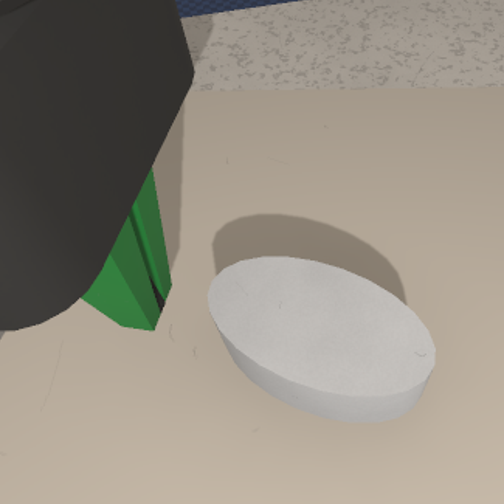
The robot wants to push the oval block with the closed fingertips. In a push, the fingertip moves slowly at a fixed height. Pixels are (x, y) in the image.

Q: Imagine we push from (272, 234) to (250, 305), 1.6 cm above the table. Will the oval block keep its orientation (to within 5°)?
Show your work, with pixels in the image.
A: In the image, it goes mostly down.
The center of mass is at (319, 339).
The push's line passes left of the center of mass.
Pushing down, left of the center of mass, turns it counterclockwise.
Answer: No
